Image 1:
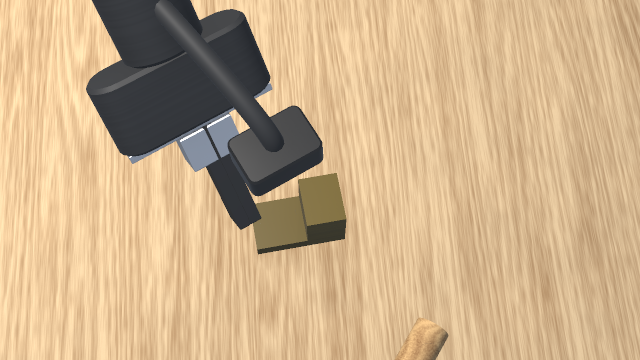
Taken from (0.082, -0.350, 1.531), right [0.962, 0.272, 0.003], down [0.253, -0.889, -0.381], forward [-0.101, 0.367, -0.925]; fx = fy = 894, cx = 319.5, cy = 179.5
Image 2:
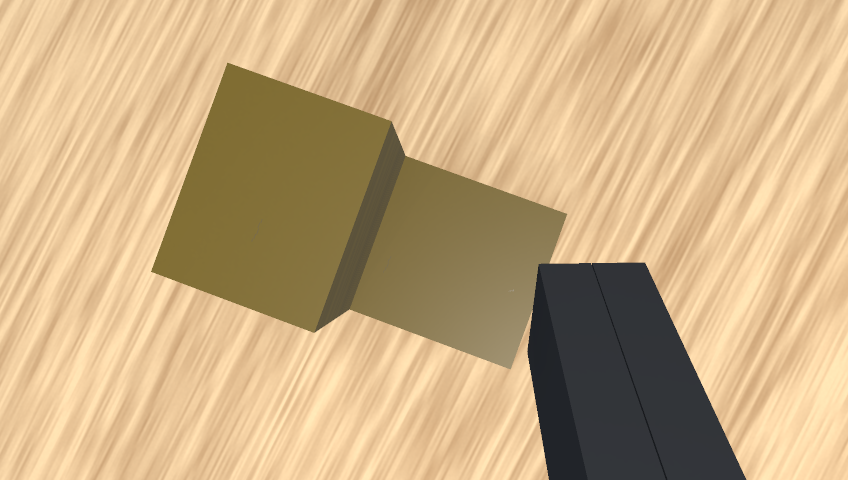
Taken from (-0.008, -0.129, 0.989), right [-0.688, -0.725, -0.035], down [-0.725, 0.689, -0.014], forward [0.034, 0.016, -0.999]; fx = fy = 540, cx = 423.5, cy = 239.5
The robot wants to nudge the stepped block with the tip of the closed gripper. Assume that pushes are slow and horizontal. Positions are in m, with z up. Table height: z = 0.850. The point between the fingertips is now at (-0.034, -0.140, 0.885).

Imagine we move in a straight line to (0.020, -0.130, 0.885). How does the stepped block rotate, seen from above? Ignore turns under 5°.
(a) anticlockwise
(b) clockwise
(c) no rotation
a

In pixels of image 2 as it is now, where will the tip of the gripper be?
(348, 140)

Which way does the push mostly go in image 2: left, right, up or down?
left

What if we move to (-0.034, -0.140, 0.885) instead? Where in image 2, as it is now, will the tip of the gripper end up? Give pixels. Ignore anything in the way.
(581, 304)

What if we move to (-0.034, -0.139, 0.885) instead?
(576, 309)

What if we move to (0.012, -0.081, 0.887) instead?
(190, 342)

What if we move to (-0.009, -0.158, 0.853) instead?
(531, 170)
